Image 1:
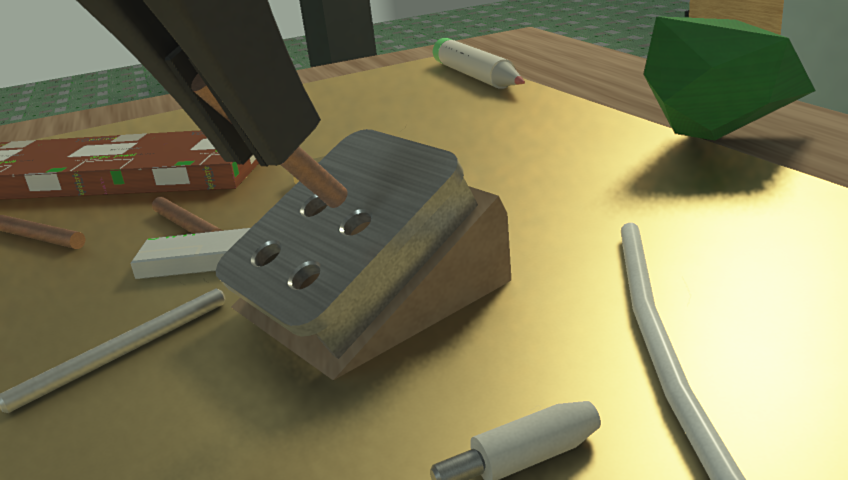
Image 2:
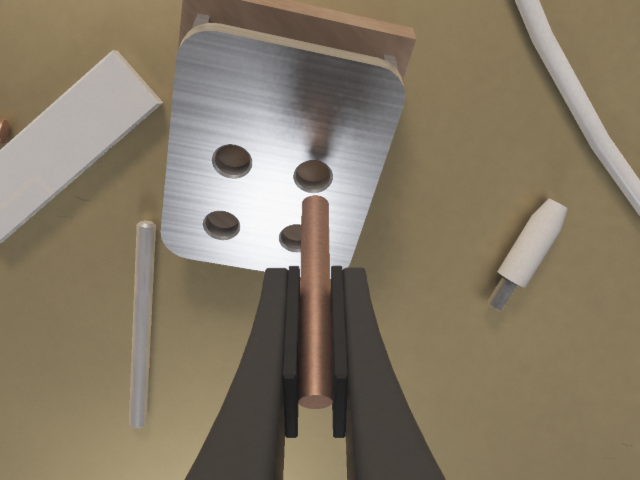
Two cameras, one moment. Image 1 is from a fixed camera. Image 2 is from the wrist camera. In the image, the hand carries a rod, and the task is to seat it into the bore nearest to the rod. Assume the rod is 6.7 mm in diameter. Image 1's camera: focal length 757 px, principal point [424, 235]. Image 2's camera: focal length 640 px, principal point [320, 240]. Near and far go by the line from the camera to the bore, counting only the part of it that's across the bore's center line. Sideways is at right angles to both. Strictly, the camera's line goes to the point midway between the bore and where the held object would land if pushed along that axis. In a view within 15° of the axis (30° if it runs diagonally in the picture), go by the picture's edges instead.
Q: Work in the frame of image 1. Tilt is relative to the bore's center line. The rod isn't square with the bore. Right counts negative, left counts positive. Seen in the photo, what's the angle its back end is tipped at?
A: 11°

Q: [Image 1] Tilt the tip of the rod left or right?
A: Left

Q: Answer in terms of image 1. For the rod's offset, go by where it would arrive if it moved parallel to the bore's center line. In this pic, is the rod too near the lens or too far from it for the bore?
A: Too near

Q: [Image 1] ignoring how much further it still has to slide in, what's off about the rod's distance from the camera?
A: it's too close

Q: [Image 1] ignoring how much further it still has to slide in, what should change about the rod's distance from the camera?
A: make it farther

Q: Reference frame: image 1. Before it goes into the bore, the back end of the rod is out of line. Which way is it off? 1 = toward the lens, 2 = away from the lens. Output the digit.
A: 1

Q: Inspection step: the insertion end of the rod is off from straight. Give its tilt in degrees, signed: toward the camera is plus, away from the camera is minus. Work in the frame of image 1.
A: -7°

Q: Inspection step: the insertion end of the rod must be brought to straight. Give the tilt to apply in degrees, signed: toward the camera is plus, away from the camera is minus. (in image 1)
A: 7°
